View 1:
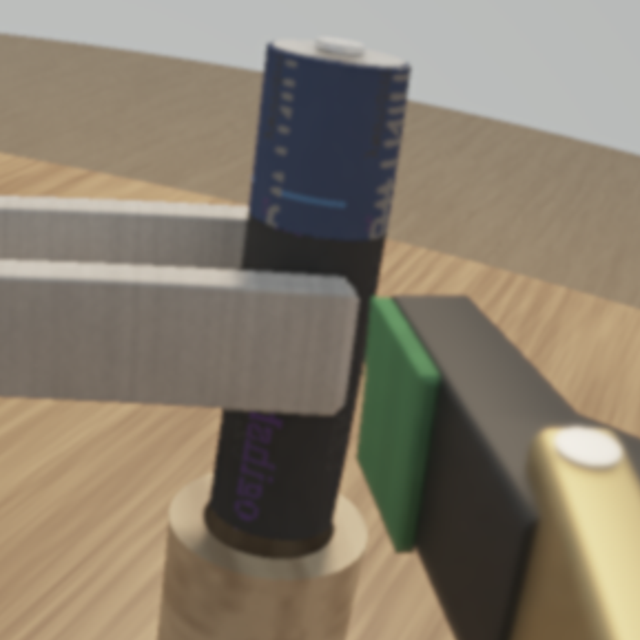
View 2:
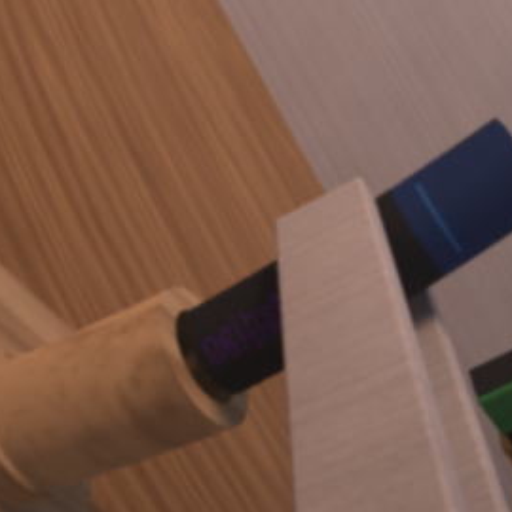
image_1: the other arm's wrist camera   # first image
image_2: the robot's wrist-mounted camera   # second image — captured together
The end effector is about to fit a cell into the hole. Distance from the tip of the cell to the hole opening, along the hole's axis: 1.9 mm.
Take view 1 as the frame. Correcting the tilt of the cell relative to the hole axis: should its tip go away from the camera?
Yes

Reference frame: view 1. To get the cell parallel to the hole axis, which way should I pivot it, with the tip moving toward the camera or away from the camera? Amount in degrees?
Away, 3°

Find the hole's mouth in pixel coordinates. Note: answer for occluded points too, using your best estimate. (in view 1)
(268, 520)

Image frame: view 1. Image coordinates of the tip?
(271, 508)

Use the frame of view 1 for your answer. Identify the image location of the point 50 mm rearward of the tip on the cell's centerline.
(324, 167)

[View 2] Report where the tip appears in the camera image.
(214, 351)

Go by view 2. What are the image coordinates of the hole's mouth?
(205, 356)

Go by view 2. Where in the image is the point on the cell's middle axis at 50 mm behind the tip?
(452, 209)

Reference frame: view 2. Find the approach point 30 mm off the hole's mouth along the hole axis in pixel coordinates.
(350, 287)

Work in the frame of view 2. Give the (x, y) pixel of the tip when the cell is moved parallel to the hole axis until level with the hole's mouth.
(205, 355)

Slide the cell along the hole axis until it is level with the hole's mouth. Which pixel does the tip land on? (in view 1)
(269, 520)
